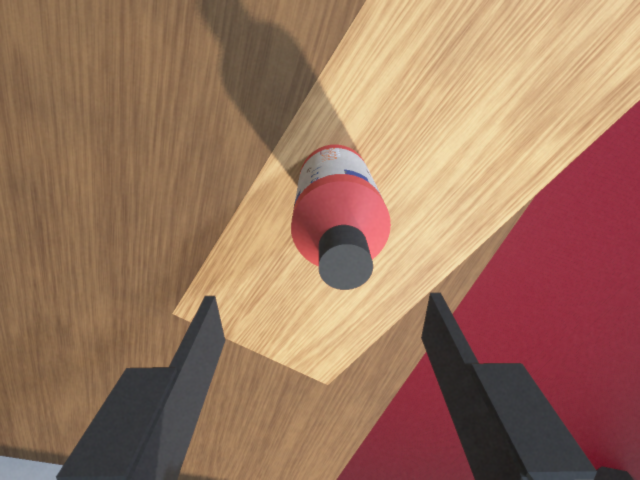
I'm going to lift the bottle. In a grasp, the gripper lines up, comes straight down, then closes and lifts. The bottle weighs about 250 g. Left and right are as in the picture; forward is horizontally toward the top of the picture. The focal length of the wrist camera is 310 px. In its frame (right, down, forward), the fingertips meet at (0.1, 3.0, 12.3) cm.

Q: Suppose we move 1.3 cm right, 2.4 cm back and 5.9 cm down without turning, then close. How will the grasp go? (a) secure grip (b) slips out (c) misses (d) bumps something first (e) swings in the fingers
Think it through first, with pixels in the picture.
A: Open fingertips: (275, 278) and (409, 276)
Their height above the table: 12.3 cm
Way in: clear.
The fingers overlap it by 2.2 cm from their tips.
They meet a corner or a slope.
That's too steep for friction to hold.
Answer: b
